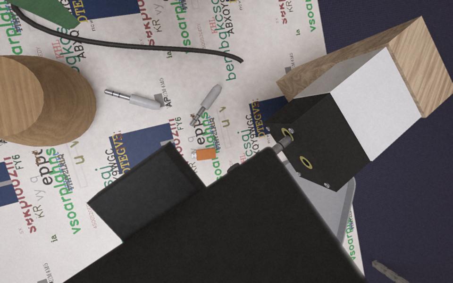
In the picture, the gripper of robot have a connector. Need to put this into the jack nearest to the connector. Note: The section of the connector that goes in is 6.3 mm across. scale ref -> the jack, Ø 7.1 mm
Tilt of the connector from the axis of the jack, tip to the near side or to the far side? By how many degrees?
Hard to tell from this view: somewhere between 13° to the near side and 16° to the far side. I'd look again from closer, or from another side.
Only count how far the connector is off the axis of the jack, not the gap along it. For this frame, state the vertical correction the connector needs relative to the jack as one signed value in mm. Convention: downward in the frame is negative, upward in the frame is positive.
+3 mm
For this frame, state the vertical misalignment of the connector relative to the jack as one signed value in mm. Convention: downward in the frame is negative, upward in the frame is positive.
-3 mm
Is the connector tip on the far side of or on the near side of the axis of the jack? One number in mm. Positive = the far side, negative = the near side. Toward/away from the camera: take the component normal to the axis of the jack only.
-3
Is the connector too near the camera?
Yes
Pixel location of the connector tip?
(289, 137)
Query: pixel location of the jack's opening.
(287, 134)
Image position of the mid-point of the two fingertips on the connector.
(240, 176)
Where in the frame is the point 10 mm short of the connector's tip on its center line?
(280, 146)
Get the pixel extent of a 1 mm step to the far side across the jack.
0.5
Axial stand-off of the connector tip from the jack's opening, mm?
1 mm
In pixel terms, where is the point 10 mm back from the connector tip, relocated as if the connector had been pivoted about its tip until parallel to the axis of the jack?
(279, 146)
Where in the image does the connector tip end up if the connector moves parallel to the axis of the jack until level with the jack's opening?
(291, 136)
